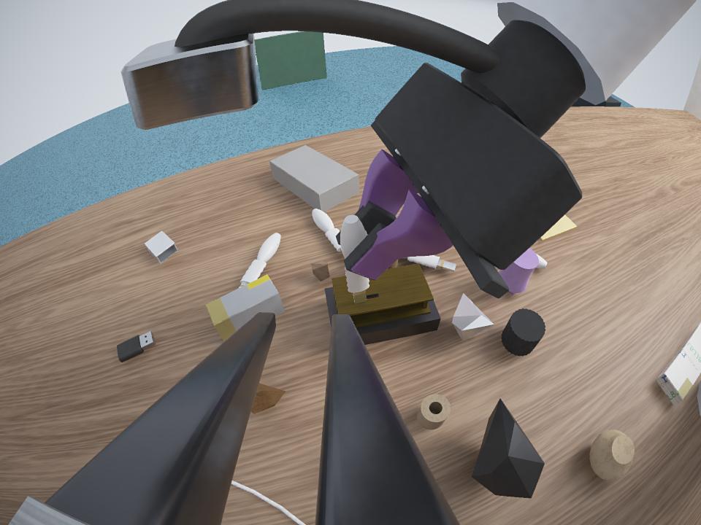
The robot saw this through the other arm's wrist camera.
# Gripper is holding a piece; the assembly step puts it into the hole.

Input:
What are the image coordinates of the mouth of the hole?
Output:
(372, 296)

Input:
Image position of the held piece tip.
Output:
(360, 301)

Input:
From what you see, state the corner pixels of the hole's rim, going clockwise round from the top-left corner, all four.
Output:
(366, 295), (377, 293), (378, 296), (366, 298)

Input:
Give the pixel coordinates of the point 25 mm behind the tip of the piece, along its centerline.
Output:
(357, 279)

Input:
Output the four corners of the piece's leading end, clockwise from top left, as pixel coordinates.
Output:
(353, 301), (365, 298), (366, 301), (354, 304)

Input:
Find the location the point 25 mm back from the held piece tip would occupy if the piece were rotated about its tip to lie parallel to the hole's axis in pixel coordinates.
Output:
(359, 276)

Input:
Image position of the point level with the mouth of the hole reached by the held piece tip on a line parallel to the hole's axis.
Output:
(360, 301)

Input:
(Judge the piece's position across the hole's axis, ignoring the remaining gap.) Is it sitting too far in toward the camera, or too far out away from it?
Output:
Too far in toward the camera

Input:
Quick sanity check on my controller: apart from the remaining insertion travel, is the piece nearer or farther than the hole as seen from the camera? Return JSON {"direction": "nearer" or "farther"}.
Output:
{"direction": "nearer"}

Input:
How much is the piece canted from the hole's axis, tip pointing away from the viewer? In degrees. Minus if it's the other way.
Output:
5

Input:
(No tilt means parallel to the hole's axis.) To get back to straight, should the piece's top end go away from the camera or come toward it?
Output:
Away

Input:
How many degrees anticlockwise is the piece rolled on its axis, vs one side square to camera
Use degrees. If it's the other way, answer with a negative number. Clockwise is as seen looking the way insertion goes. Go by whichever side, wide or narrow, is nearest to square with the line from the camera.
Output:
10

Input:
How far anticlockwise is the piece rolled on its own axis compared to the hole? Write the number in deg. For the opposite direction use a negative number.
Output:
4

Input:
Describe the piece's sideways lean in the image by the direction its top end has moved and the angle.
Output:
Left, 2°

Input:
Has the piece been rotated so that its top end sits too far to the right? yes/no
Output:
no
